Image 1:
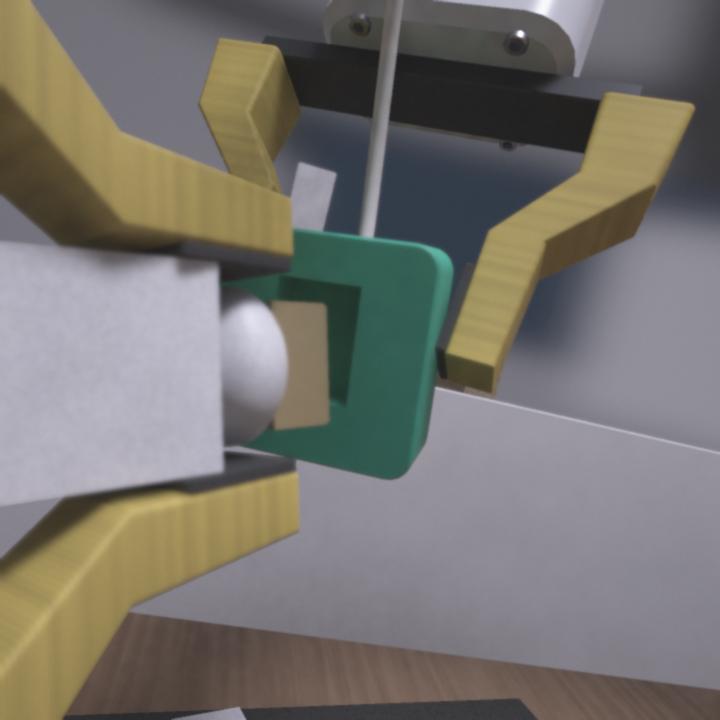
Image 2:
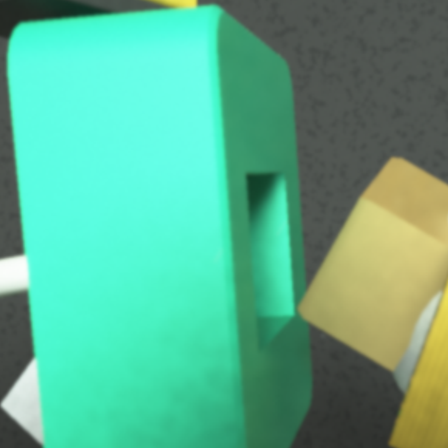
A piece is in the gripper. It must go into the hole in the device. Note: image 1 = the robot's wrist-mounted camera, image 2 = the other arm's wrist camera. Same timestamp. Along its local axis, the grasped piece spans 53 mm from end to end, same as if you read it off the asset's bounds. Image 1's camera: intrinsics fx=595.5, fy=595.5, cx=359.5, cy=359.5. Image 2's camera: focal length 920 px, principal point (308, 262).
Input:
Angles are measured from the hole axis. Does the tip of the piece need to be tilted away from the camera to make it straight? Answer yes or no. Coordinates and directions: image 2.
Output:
yes
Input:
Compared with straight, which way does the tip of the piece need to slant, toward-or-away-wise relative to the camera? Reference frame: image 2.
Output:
Away from the camera
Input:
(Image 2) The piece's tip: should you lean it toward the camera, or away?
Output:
away
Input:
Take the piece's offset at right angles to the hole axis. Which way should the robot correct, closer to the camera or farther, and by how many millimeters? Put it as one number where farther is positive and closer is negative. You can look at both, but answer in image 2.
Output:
-2.7 mm
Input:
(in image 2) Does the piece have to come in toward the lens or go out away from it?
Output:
in
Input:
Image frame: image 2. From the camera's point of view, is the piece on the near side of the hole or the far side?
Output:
The far side.
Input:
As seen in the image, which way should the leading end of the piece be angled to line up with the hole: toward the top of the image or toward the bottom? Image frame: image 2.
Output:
bottom
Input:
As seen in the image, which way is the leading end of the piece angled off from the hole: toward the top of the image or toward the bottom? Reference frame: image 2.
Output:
top
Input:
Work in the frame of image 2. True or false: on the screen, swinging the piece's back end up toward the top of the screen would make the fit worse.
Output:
False
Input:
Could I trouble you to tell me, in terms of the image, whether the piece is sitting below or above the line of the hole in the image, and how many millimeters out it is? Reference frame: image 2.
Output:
Above, 2.0 mm
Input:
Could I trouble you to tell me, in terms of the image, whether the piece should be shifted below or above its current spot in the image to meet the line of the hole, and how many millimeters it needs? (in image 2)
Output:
Below, 2.0 mm
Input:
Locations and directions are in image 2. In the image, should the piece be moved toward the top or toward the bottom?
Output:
Bottom
